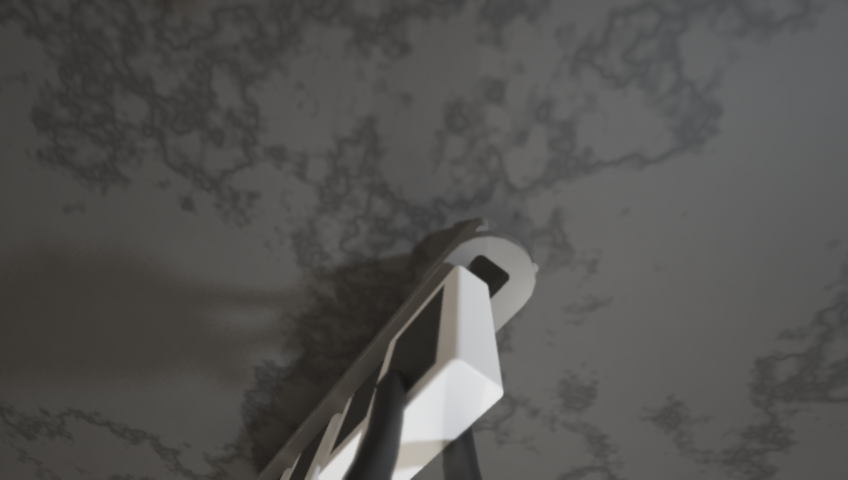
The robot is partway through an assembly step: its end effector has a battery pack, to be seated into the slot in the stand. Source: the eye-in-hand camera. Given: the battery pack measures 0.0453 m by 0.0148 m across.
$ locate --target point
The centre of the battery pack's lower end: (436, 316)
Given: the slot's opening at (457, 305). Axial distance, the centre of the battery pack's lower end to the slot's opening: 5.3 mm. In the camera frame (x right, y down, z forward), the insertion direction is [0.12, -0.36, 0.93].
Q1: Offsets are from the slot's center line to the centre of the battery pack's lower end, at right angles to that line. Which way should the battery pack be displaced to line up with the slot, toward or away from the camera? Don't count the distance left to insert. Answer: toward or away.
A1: toward
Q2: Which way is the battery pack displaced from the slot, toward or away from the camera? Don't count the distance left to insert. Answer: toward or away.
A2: away
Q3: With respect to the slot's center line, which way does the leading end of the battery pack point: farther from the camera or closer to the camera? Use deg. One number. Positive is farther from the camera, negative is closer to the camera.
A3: 2
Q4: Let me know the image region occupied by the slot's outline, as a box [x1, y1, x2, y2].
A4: [408, 252, 512, 352]
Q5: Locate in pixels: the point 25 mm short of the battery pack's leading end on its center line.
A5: (431, 359)
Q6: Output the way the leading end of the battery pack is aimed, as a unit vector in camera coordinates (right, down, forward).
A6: [0.11, -0.33, 0.94]
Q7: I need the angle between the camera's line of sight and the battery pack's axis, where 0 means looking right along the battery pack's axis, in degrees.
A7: 32
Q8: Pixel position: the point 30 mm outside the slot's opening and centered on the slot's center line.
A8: (454, 357)
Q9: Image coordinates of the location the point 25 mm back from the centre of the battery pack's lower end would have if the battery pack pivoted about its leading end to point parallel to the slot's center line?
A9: (429, 361)
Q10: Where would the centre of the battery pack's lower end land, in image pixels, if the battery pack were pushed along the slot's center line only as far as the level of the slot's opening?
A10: (437, 309)
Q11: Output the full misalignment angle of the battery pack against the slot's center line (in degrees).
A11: 2
